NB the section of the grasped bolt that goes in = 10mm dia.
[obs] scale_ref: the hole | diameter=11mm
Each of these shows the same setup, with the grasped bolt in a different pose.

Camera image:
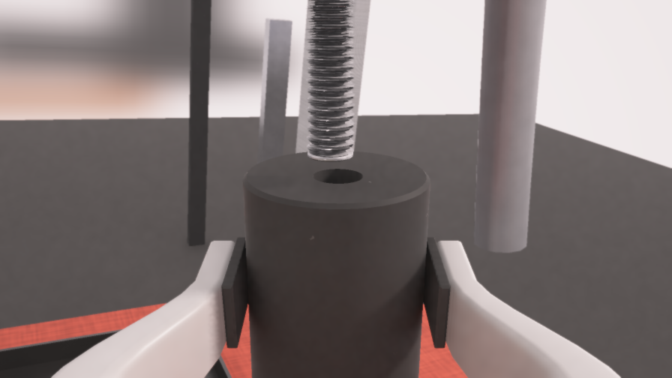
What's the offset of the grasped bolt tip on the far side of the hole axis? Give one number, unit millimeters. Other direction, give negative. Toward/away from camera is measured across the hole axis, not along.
-3
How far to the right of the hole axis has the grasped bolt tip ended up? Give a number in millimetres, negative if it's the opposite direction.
-2
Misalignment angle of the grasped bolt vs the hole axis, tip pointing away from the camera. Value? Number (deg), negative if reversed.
0
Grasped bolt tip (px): (330, 156)

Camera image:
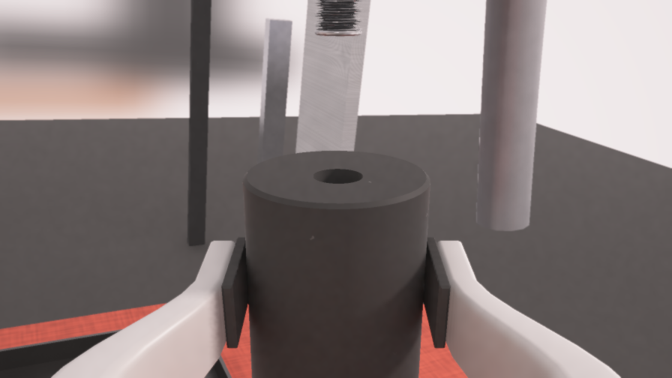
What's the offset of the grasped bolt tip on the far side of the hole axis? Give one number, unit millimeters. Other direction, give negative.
0
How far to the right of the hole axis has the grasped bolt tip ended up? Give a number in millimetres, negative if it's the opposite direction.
0
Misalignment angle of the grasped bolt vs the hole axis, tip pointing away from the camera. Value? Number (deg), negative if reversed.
0
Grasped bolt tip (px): (338, 34)

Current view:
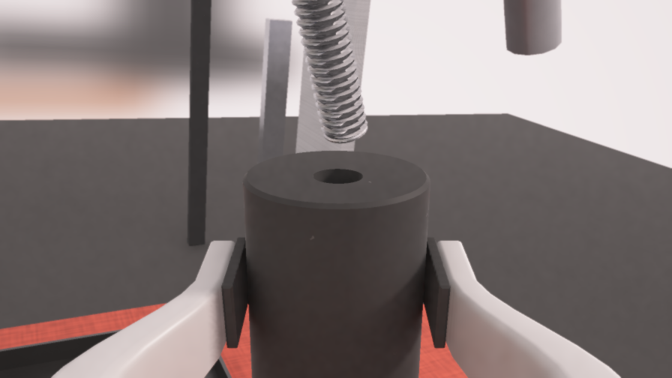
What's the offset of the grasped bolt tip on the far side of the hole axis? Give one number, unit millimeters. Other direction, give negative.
1
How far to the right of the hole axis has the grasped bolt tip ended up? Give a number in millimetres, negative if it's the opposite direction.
2
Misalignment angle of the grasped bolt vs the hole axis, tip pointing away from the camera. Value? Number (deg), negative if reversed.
19
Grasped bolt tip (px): (345, 131)
